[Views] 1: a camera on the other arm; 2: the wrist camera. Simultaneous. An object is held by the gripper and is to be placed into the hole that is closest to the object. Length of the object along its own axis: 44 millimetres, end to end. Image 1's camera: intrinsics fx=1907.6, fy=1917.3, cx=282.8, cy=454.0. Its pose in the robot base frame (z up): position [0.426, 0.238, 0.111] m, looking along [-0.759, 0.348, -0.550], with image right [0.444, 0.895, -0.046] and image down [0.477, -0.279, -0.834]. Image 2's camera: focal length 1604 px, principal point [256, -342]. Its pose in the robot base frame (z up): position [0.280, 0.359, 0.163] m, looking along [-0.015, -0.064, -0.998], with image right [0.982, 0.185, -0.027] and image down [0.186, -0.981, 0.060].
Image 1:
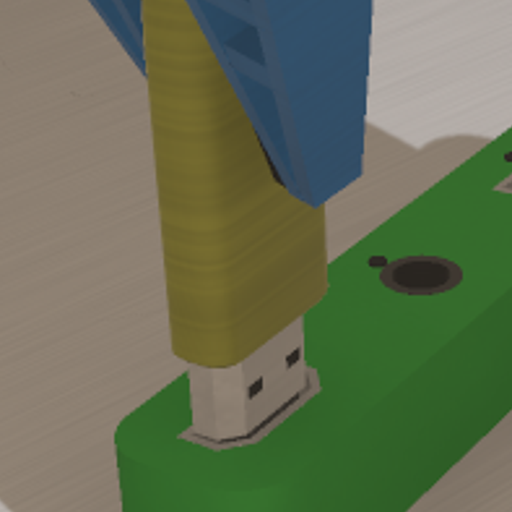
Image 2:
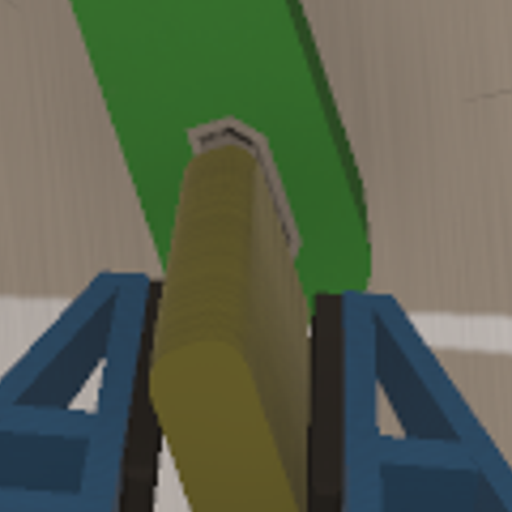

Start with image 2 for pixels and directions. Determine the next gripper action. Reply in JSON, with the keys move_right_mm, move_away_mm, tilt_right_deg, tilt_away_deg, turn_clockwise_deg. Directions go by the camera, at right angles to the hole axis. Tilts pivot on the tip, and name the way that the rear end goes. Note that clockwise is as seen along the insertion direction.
{"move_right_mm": -0.1, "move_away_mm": -0.2, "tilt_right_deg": 0, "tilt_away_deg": 0, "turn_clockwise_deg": 0}
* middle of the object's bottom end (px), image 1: [257, 405]
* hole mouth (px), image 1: [259, 405]
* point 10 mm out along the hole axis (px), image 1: [253, 312]
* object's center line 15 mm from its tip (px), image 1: [248, 263]
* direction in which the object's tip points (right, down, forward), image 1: [0.05, 0.83, 0.55]
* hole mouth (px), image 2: [248, 200]
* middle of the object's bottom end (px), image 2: [249, 204]
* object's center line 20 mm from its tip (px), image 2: [242, 302]
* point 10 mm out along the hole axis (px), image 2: [245, 245]
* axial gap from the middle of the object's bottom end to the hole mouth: 0.2 mm
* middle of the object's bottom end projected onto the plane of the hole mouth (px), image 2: [249, 203]
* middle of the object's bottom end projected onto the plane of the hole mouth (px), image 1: [257, 407]
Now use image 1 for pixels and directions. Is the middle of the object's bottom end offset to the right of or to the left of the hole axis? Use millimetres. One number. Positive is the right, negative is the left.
-0.2
